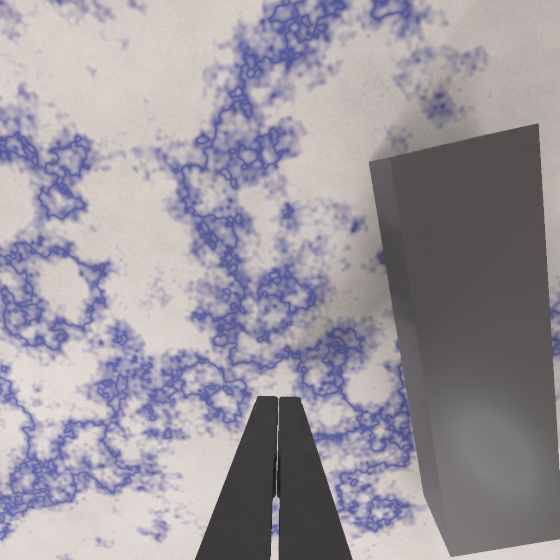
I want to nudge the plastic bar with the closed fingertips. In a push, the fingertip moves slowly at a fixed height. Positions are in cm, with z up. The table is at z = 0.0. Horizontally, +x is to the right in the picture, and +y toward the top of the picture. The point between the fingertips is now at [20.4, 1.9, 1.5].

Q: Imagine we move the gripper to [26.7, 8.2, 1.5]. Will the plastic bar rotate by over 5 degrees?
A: Yes

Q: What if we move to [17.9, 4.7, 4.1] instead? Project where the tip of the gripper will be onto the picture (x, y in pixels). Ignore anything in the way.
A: [165, 372]
